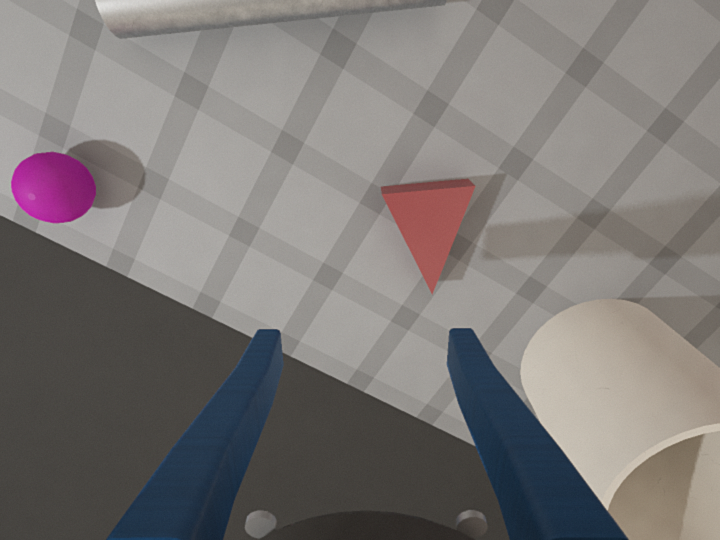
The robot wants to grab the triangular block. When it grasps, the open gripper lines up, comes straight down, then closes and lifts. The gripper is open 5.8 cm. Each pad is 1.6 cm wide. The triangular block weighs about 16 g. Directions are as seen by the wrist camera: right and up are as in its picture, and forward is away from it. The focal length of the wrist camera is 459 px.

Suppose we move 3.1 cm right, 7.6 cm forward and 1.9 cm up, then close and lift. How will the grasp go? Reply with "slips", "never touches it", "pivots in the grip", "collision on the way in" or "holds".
holds
